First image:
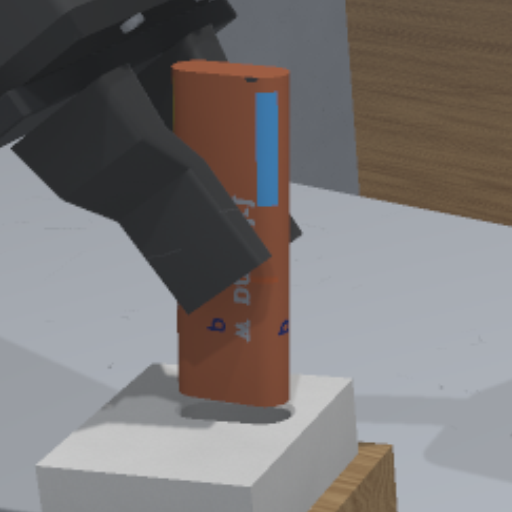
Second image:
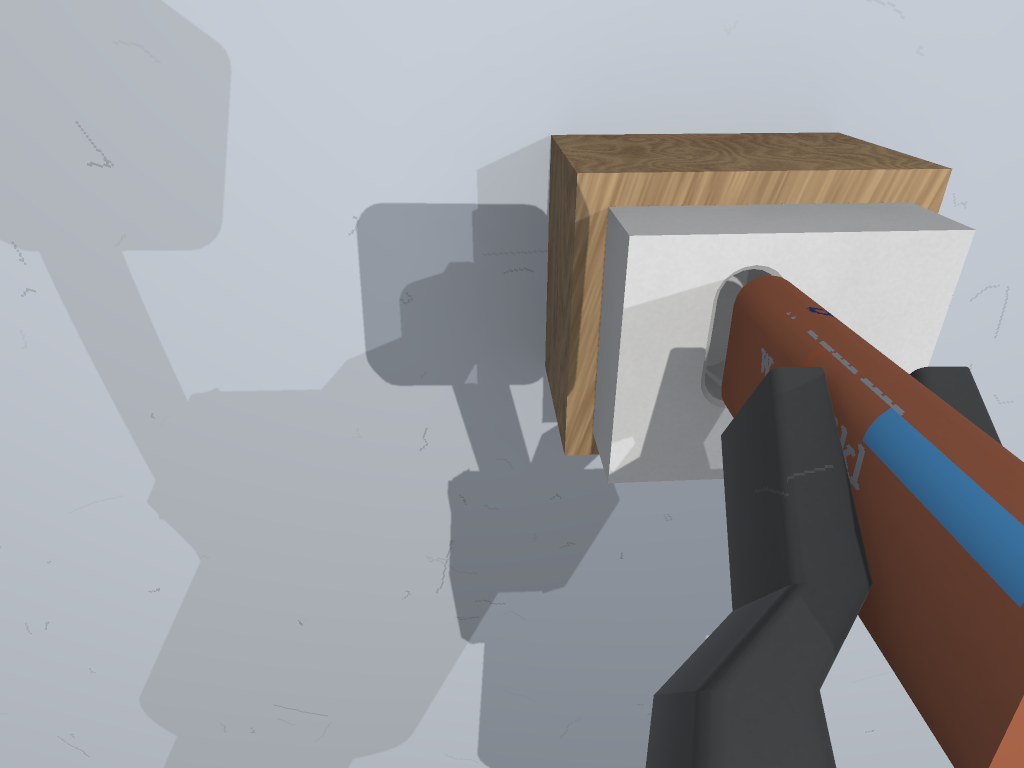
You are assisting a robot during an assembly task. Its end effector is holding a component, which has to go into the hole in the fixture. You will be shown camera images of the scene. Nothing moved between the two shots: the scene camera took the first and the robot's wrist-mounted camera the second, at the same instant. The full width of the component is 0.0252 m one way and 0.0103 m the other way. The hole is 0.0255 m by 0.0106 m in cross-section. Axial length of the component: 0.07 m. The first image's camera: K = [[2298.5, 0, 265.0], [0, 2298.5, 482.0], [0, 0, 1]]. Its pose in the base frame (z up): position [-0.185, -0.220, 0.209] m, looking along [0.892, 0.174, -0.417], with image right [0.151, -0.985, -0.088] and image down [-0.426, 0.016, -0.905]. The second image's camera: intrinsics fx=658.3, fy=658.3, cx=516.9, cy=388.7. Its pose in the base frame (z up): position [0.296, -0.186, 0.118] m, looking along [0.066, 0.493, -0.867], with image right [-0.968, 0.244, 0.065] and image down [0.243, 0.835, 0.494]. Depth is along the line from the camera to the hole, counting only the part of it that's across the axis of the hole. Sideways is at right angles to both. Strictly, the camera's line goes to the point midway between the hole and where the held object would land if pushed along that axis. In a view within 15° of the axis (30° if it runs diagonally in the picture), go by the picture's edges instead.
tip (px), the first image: (234, 393)
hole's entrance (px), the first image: (234, 409)
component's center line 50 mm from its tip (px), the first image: (231, 167)
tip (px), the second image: (757, 348)
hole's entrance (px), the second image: (742, 340)
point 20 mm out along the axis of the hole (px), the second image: (791, 399)
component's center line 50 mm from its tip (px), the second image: (924, 538)
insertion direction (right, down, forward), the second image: [-0.06, -0.49, 0.87]
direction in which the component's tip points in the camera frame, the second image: [-0.01, -0.44, 0.90]
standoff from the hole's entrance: 4.3 mm
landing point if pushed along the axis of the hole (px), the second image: (748, 337)
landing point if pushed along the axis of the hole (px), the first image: (235, 411)

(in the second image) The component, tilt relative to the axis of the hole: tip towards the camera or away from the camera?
away

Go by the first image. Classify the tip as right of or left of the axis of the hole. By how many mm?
right, 0.2 mm
